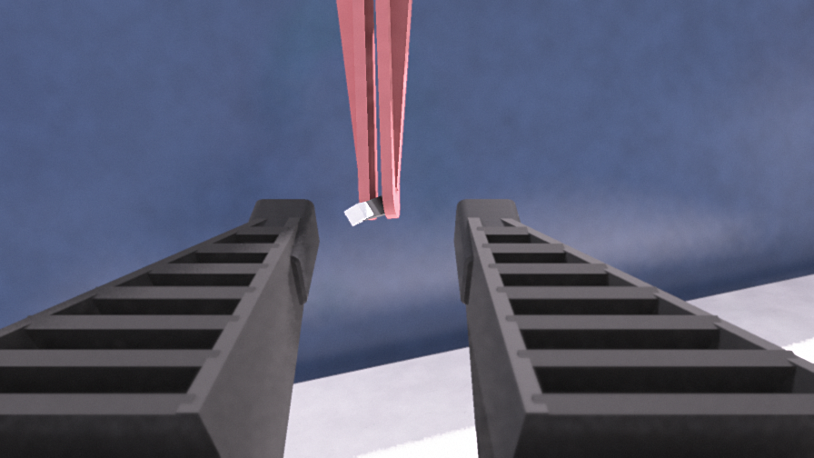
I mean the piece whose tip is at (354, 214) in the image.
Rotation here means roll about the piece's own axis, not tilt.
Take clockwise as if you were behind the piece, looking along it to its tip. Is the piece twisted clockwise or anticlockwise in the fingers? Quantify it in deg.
26° clockwise

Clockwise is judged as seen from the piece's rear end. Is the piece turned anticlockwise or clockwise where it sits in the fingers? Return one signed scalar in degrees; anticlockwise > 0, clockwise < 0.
-26
